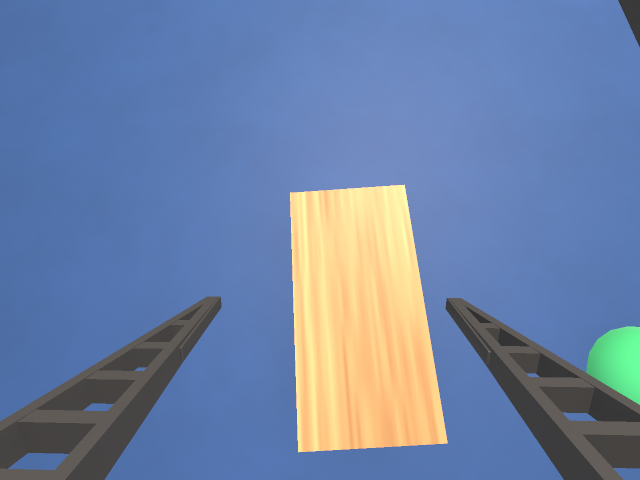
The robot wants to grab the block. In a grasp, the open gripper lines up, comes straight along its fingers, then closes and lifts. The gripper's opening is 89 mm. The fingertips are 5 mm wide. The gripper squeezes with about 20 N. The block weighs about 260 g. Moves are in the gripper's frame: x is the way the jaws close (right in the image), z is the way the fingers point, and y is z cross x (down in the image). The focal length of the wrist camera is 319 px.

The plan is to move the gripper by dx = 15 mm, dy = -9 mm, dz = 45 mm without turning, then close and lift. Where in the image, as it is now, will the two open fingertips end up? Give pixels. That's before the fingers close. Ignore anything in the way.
(276, 246) and (448, 247)

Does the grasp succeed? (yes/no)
yes

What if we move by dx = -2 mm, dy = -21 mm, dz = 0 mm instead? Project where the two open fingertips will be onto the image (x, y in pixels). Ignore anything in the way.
(210, 251) and (445, 251)

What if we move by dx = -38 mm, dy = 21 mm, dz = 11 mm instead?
(150, 333) and (345, 335)

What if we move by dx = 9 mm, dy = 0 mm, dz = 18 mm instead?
(254, 284) and (453, 285)

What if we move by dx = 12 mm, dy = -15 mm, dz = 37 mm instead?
(267, 240) and (448, 240)

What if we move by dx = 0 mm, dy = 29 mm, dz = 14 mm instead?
(237, 344) and (429, 346)

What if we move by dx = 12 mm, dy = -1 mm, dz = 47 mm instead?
(272, 260) and (439, 260)
